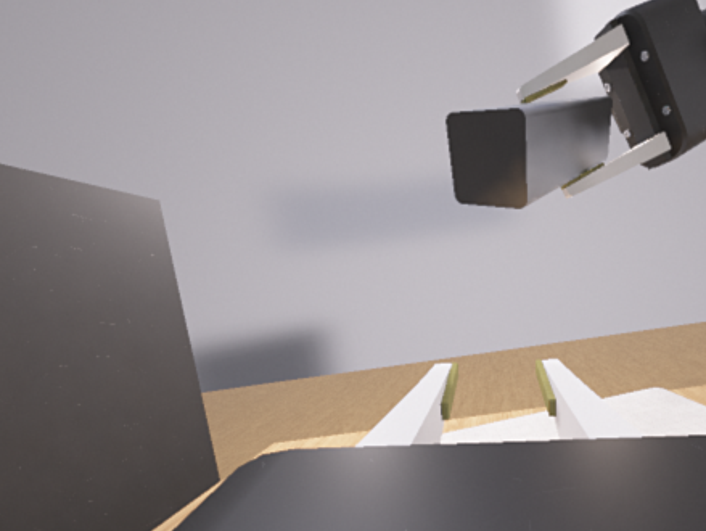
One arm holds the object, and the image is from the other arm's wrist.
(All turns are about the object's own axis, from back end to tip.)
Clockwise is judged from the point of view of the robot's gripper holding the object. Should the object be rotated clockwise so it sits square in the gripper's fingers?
Yes
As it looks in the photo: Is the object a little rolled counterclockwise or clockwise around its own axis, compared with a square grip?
Clockwise
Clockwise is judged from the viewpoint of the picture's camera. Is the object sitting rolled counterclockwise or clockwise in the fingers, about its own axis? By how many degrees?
Clockwise, 29 degrees
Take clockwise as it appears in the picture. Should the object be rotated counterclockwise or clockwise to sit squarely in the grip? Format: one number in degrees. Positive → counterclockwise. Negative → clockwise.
29
